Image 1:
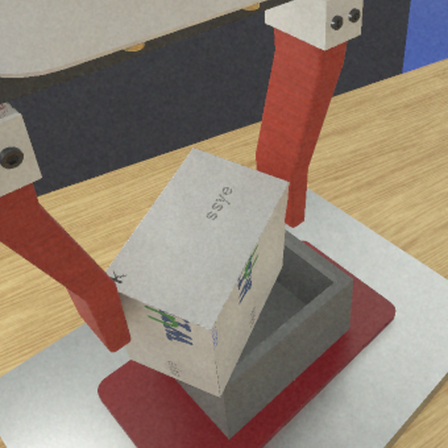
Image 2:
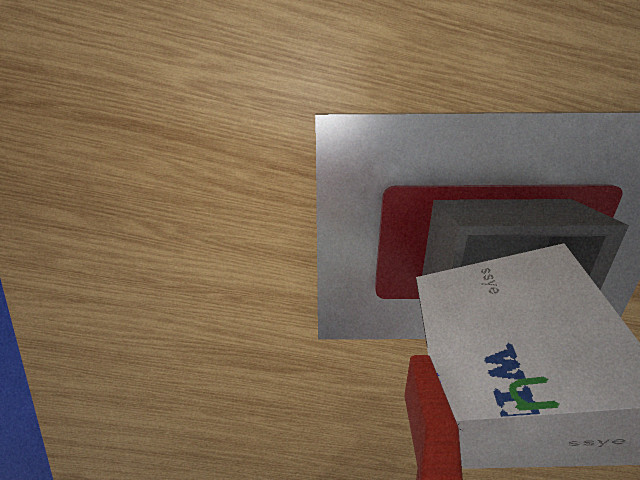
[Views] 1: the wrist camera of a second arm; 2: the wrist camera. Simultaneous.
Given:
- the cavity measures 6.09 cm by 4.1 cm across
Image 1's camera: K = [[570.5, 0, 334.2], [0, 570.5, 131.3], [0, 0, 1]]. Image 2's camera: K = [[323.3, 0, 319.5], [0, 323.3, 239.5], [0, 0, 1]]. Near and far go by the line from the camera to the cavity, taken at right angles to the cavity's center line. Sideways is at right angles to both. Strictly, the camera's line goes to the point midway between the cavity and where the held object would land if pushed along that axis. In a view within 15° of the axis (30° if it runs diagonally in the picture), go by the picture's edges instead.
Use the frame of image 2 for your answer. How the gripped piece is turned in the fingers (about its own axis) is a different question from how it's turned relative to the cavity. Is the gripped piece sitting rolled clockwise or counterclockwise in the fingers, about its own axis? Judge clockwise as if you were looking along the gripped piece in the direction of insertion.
counterclockwise

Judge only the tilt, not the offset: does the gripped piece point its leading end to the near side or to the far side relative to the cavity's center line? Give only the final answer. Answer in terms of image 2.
near side

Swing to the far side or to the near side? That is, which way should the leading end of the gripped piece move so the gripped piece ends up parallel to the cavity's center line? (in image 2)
far side

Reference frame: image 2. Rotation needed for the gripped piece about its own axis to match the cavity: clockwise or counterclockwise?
clockwise

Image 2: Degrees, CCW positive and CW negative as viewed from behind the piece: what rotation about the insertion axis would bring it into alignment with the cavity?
-24°

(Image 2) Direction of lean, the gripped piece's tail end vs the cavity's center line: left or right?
left

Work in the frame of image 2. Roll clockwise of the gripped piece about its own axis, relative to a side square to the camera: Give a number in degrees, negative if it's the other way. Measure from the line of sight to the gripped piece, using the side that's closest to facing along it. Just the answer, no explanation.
6
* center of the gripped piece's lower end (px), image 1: (211, 309)
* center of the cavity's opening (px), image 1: (251, 292)
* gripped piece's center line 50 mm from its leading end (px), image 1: (203, 246)
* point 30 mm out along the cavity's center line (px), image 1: (248, 243)
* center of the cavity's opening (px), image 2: (527, 278)
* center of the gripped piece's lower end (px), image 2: (491, 290)
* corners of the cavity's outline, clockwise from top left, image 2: (471, 239), (609, 238), (578, 312), (455, 313)
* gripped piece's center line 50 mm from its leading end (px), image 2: (536, 404)
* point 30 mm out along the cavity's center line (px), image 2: (573, 320)
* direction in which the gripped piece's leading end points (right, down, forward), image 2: [0.12, -0.61, 0.78]
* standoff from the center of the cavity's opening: 8.6 mm
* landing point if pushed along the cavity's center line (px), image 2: (482, 280)
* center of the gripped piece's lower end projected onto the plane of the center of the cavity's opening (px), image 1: (213, 323)

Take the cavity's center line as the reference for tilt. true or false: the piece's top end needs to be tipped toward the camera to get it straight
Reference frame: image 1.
false

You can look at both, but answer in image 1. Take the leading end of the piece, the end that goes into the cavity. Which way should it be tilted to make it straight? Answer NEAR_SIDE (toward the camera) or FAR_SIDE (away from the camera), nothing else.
NEAR_SIDE
